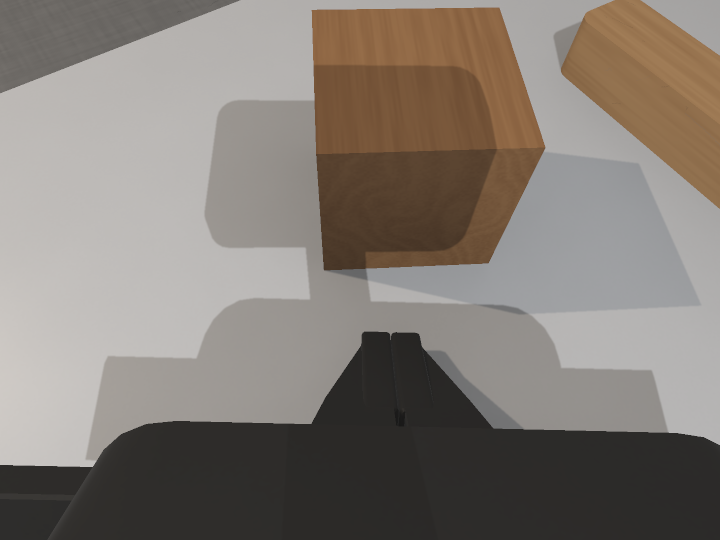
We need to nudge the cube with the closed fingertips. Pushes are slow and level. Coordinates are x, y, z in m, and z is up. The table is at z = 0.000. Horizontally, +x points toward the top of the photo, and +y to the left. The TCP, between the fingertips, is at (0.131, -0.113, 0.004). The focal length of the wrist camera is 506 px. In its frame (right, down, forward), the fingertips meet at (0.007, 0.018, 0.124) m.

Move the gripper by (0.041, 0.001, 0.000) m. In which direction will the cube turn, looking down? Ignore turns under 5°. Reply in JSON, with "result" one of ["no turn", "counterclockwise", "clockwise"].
{"result": "clockwise"}

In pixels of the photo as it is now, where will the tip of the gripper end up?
(381, 208)

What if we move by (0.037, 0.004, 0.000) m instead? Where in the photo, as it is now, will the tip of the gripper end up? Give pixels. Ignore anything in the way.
(372, 220)
